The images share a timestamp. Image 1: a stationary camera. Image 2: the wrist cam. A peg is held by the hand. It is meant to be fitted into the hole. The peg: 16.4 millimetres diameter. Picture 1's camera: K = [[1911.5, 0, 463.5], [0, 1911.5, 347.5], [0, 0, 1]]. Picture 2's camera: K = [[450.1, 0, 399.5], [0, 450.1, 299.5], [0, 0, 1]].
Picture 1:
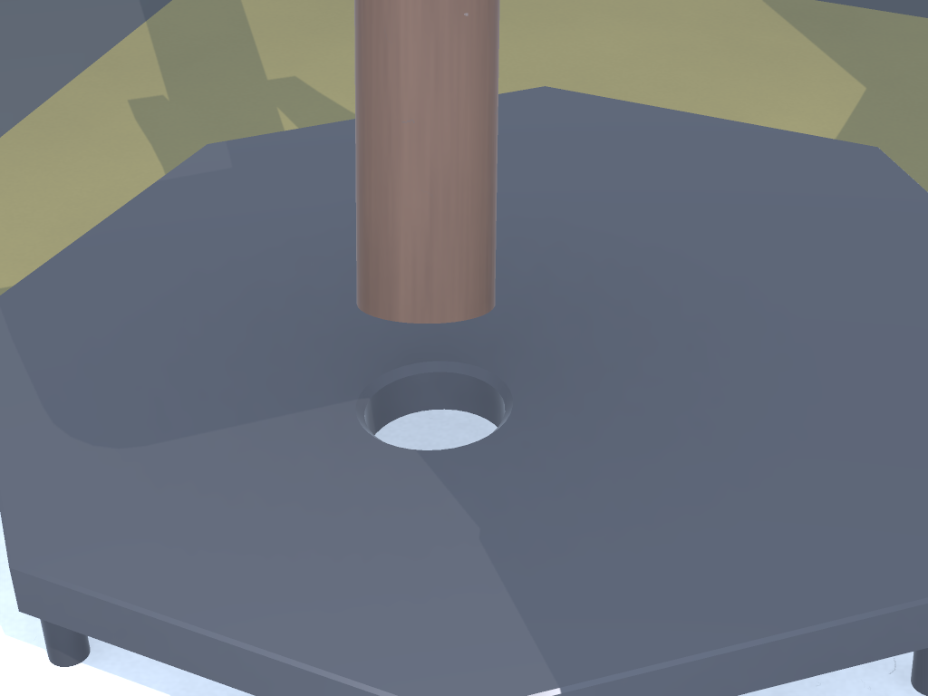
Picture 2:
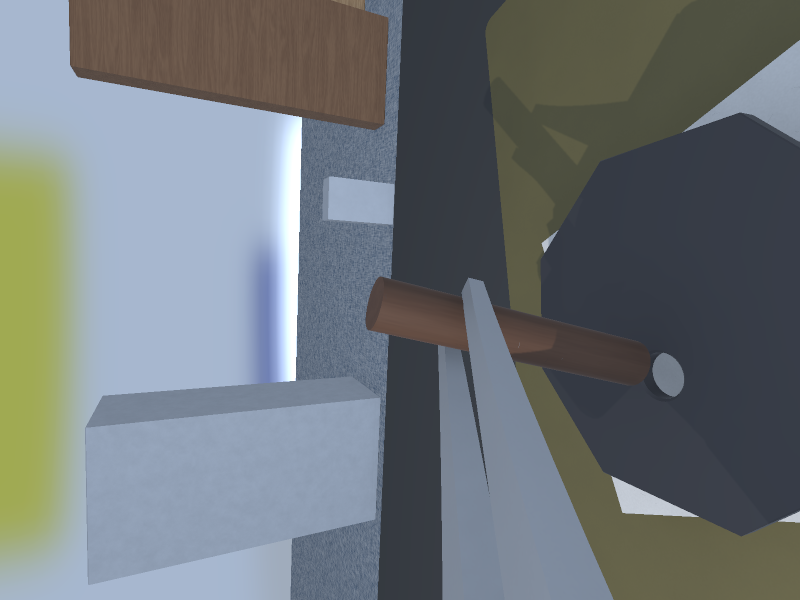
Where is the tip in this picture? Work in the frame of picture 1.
(426,303)
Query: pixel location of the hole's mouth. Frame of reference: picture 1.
(434,404)
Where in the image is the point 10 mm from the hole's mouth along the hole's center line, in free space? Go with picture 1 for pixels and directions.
(429,333)
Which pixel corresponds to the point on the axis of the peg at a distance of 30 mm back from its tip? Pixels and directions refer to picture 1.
(427,50)
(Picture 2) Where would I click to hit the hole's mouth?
(660,375)
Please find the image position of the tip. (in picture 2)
(631,362)
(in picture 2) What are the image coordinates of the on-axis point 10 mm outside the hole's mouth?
(640,378)
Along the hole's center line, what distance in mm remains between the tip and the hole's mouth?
10.5 mm
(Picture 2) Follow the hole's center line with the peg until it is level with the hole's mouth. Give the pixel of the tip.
(652,360)
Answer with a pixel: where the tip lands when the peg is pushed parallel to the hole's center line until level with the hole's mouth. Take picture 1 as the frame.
(430,376)
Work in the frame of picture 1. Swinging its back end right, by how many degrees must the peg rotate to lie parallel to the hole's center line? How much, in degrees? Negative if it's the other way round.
-4
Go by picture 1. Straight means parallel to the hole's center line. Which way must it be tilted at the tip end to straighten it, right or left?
right
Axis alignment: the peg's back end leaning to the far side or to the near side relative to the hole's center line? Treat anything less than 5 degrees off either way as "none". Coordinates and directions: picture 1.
far side
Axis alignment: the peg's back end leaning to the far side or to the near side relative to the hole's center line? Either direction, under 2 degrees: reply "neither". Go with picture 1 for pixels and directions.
far side
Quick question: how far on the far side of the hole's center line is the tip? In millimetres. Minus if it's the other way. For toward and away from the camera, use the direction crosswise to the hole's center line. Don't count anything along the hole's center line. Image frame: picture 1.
5.9
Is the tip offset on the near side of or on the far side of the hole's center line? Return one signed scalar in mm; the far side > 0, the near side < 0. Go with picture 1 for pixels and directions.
5.9
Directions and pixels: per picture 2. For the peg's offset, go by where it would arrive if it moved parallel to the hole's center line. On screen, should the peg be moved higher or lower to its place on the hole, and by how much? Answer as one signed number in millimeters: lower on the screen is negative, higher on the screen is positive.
-5.6 mm
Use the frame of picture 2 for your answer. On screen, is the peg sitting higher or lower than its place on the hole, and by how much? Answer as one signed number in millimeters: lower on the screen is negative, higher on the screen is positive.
+5.6 mm
